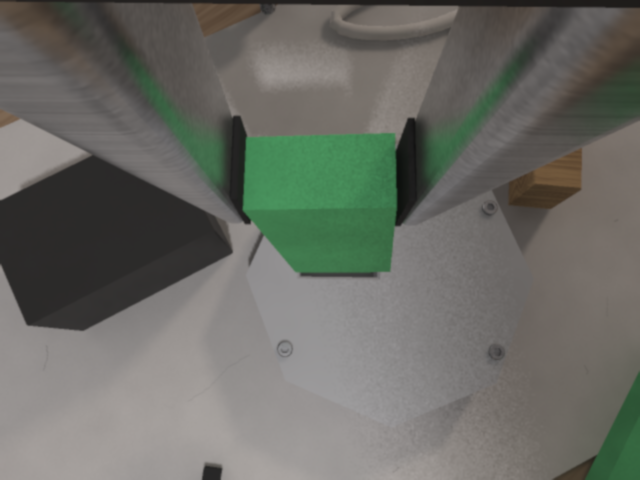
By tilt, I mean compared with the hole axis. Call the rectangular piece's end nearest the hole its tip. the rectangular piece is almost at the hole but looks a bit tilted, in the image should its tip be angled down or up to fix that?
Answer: its tip should be angled up.
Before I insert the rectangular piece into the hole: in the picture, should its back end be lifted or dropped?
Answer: Dropped
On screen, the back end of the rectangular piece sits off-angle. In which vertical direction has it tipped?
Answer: Up
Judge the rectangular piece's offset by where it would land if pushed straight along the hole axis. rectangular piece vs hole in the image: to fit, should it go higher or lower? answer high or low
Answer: high
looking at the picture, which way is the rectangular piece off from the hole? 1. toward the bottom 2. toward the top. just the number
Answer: 1
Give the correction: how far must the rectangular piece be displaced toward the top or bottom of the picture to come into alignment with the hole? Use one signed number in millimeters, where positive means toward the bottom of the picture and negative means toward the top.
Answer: -5.0 mm
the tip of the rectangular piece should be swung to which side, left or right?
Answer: left
